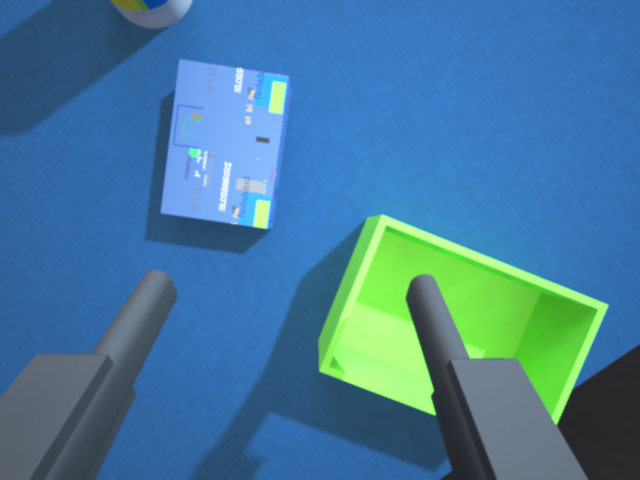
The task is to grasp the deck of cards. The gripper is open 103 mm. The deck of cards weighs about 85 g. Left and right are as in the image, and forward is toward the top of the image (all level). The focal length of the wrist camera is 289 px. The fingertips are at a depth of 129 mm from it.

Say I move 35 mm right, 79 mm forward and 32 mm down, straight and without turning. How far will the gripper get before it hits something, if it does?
All the way

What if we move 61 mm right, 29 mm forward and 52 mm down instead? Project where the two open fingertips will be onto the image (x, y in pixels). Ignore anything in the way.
[313, 220] and [477, 223]

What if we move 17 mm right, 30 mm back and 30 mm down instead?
[234, 326] and [419, 329]

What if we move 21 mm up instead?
[148, 295] and [424, 299]

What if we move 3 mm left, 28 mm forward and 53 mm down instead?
[210, 223] and [375, 226]

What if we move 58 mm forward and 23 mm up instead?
[140, 136] and [429, 142]

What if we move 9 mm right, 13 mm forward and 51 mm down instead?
[230, 248] and [396, 250]

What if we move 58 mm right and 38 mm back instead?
[306, 367] and [532, 370]
